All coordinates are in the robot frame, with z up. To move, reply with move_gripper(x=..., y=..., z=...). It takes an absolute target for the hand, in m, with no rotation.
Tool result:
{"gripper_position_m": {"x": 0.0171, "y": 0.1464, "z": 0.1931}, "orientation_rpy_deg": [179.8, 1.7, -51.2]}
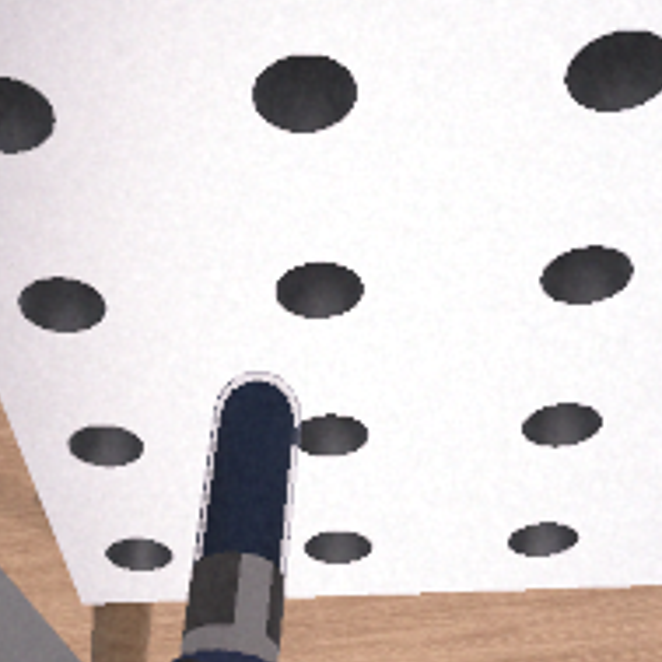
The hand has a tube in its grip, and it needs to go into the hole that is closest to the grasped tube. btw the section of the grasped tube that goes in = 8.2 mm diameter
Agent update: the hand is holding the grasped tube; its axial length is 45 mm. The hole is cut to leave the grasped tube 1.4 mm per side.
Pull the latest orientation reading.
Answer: [179.8, 1.7, -51.2]
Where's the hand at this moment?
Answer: {"x": 0.0171, "y": 0.1464, "z": 0.1931}
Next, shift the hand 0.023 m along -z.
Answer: move_gripper(x=0.0171, y=0.1464, z=0.1701)
